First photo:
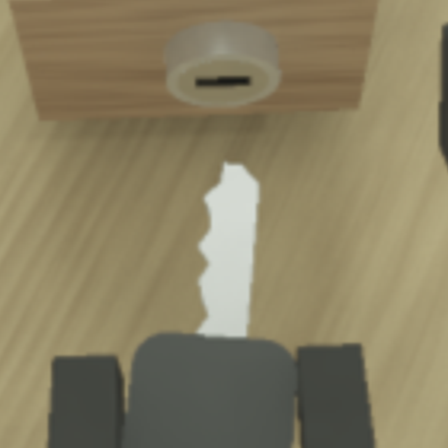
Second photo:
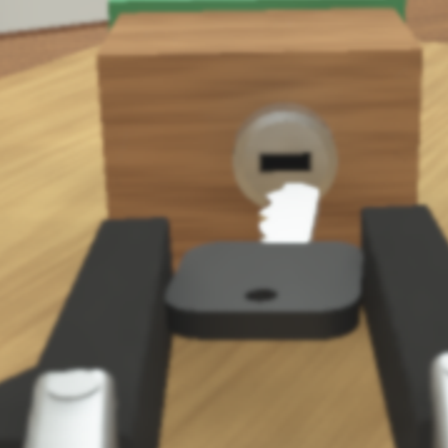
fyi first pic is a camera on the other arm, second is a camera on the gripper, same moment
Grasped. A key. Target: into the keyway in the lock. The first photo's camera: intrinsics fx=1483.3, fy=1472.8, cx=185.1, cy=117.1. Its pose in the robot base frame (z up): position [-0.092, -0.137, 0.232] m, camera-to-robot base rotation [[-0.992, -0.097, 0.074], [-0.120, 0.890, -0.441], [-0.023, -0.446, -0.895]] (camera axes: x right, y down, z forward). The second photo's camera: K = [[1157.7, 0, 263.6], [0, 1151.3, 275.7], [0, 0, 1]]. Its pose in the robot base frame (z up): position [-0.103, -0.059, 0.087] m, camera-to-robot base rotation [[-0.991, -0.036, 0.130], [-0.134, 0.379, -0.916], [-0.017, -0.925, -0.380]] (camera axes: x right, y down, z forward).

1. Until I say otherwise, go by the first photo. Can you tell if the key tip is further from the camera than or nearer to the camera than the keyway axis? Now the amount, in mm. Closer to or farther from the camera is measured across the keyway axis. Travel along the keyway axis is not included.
Further, 0.6 mm

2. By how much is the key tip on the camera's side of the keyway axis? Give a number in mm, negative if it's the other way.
-0.6

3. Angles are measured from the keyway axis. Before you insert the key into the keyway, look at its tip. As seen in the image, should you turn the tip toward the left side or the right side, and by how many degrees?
The left side, 7 degrees
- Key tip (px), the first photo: [232, 168]
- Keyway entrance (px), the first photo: [222, 81]
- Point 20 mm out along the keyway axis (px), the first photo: [228, 201]
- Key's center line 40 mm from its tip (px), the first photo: [209, 432]
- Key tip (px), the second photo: [293, 192]
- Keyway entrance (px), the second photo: [285, 162]
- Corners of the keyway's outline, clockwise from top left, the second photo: [259, 153], [311, 152], [311, 171], [259, 172]
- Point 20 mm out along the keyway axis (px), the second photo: [289, 200]
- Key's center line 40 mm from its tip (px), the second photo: [266, 293]
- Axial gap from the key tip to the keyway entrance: 14.5 mm
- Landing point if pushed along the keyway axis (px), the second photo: [290, 165]
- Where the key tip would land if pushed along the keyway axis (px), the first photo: [228, 83]
